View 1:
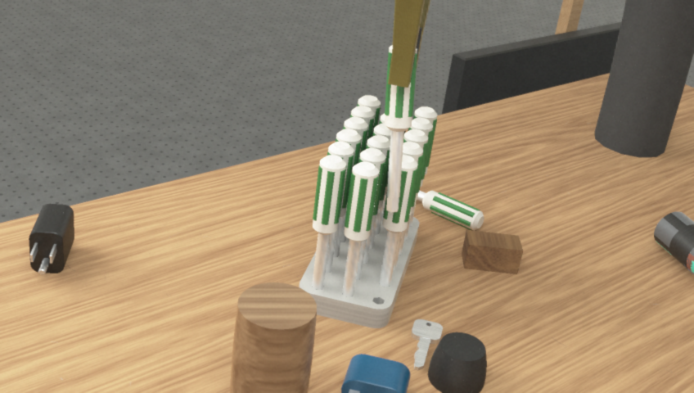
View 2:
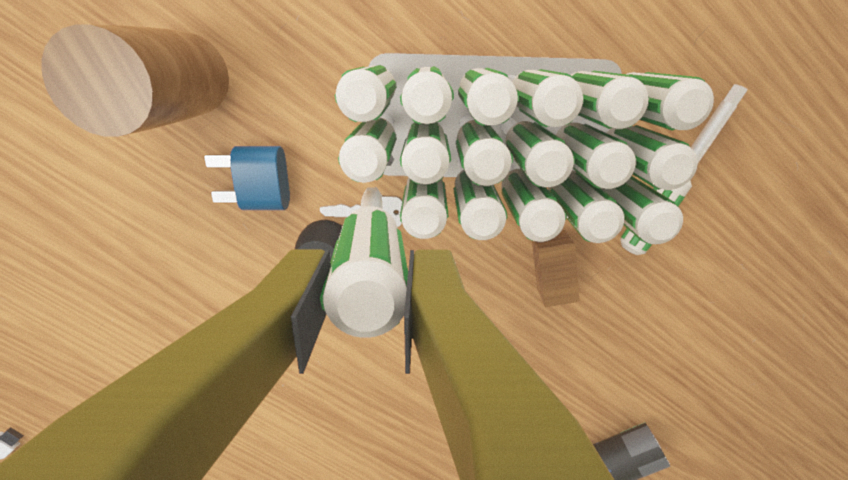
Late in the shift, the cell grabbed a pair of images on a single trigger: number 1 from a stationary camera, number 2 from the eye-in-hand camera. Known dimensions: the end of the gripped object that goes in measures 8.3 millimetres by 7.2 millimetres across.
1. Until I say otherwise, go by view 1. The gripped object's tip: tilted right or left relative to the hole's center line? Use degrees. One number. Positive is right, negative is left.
5
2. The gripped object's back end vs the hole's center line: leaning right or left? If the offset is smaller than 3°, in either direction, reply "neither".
left
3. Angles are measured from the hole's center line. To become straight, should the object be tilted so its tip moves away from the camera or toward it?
It should be tilted so its tip moves away from the camera.
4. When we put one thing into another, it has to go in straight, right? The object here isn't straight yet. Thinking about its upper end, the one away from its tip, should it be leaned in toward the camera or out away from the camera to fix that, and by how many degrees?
In toward the camera, 7 degrees.
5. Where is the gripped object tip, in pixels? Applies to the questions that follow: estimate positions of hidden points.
[392, 210]
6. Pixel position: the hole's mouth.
[378, 300]
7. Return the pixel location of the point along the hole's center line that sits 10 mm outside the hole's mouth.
[380, 288]
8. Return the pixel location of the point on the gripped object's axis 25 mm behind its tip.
[394, 174]
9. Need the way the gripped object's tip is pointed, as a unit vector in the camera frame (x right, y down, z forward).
[-0.04, 0.93, 0.36]
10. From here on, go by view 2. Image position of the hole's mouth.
[387, 159]
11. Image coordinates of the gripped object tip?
[372, 195]
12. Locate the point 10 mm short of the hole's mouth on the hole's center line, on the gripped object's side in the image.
[385, 163]
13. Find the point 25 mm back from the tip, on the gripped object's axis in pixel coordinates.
[371, 208]
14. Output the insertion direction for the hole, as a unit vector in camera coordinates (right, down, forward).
[0.00, -0.38, 0.93]
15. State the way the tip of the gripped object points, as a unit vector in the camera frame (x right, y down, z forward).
[-0.11, -0.28, 0.95]
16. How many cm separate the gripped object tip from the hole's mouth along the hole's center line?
7.23 cm
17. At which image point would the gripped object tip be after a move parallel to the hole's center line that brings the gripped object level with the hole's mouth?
[386, 158]
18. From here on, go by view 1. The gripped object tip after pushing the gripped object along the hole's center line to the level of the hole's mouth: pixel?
[377, 300]
